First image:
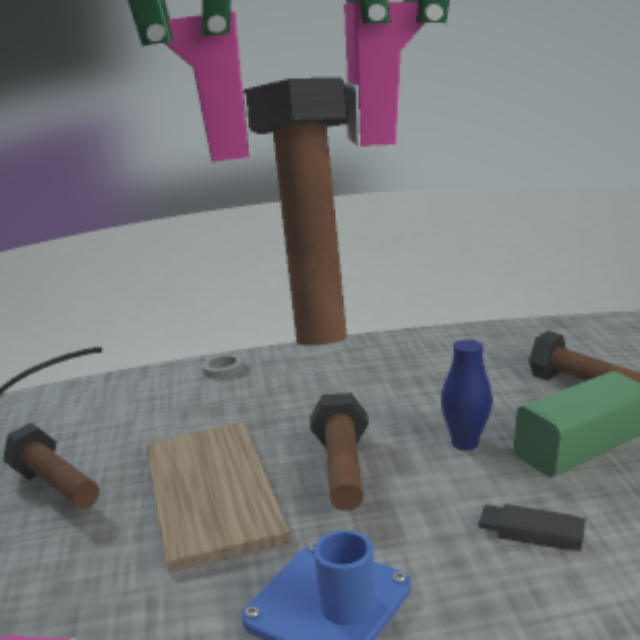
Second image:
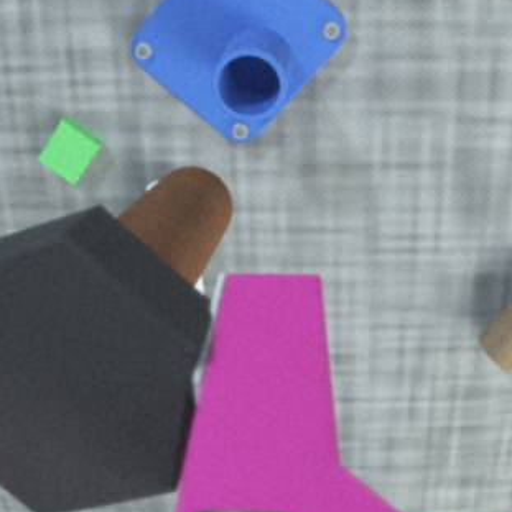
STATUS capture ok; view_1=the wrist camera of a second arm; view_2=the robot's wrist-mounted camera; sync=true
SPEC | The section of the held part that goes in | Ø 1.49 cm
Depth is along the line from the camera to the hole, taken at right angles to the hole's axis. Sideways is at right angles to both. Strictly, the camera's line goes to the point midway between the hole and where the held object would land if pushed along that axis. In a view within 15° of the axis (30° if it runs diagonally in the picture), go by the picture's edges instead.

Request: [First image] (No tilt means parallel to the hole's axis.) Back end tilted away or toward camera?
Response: away

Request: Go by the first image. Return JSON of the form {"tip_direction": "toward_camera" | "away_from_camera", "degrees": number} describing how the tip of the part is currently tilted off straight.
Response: {"tip_direction": "toward_camera", "degrees": 11}

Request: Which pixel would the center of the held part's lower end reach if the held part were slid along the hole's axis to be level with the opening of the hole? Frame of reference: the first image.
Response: (339, 549)

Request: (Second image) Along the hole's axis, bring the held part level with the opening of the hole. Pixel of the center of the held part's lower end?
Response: (243, 86)

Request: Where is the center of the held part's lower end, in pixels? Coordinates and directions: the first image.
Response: (321, 339)

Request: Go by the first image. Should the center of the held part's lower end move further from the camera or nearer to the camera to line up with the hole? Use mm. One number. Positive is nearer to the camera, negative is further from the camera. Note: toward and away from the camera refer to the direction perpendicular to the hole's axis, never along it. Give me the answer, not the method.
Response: -0.2

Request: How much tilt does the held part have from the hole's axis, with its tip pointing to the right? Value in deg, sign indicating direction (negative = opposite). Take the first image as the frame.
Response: 1

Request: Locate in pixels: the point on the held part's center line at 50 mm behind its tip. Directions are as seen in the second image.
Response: (116, 301)

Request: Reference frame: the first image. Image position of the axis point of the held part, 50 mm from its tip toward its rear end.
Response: (304, 170)

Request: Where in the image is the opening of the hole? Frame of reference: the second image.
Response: (248, 85)

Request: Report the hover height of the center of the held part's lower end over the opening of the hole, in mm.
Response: 80.1 mm

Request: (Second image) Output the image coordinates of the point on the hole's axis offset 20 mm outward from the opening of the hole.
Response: (240, 107)

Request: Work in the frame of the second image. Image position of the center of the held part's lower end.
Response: (192, 206)

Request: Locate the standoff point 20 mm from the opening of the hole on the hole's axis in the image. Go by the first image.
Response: (339, 503)

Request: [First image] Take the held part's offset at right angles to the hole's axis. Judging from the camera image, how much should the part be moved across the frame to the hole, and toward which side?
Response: 1.5 mm toward the right

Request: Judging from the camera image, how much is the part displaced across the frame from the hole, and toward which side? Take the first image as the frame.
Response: 1.5 mm toward the left

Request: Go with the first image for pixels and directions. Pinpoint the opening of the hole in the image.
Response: (343, 548)
